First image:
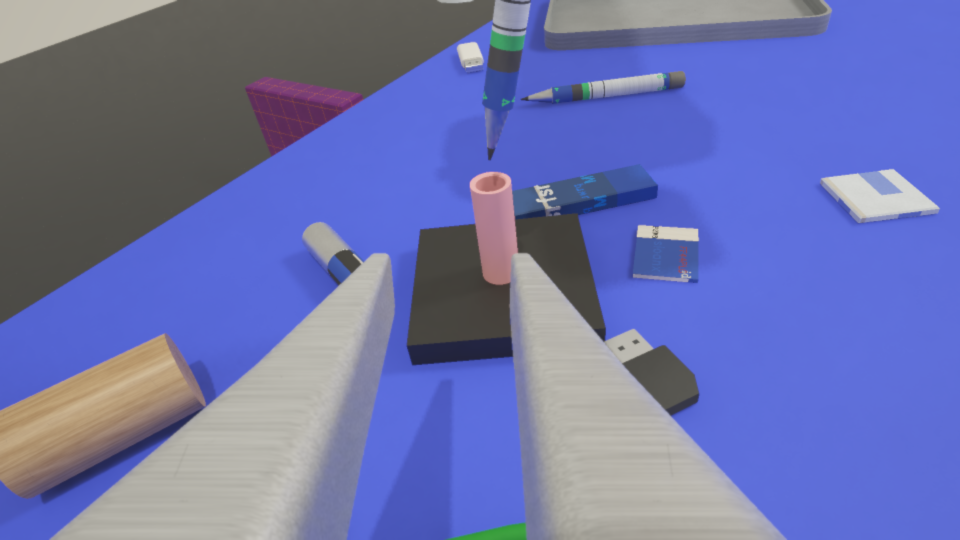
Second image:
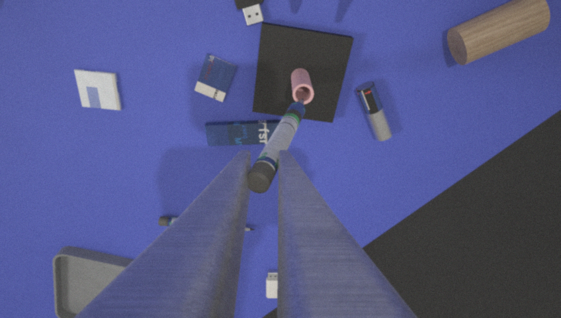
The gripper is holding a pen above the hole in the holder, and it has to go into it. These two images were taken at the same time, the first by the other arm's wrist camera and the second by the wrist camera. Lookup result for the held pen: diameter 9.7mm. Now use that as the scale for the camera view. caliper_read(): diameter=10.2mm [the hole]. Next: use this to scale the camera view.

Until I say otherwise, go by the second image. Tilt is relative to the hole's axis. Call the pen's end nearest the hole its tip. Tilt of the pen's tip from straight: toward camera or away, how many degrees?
Away, 3°

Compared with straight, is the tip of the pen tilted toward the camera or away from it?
The tip is tilted 3° away from the camera.

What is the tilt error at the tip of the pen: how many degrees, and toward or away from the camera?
3° away from the camera

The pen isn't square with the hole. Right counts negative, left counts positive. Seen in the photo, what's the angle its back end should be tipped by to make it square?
-14°

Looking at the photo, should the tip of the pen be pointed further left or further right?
It should be pointed further left.

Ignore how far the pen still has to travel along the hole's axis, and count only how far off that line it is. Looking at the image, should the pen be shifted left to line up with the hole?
No
